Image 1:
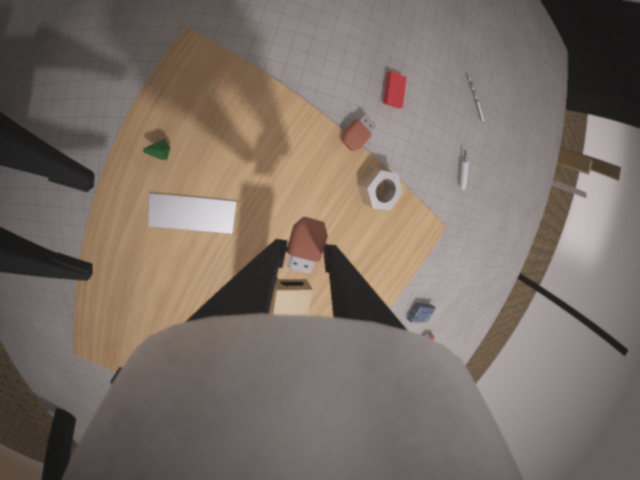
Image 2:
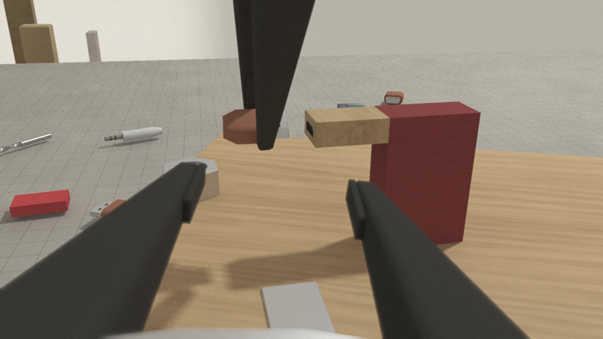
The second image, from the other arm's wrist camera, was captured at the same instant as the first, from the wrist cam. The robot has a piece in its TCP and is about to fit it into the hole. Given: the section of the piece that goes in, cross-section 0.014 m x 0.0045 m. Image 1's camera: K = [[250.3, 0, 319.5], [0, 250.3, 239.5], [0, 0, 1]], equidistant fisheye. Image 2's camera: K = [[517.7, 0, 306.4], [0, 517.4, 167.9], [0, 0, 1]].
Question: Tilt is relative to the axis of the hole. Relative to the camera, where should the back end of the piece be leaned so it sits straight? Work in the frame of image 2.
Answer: Toward the camera
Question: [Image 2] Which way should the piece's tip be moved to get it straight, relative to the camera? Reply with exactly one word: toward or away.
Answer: away
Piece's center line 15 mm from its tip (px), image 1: (306, 245)
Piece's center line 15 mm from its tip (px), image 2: (255, 126)
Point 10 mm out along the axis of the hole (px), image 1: (295, 269)
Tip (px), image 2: (287, 125)
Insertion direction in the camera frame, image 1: [-0.21, 0.92, 0.34]
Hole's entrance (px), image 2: (309, 128)
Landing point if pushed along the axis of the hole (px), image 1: (295, 285)
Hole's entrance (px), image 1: (292, 283)
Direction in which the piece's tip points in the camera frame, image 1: [-0.29, 0.91, 0.31]
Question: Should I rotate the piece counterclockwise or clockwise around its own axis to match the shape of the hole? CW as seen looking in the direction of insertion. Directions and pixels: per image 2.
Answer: Counterclockwise
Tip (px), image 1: (298, 269)
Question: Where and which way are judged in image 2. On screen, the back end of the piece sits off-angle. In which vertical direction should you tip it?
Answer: Down
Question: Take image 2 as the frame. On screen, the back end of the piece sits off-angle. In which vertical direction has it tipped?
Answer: Up
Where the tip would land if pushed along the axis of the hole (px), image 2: (309, 124)
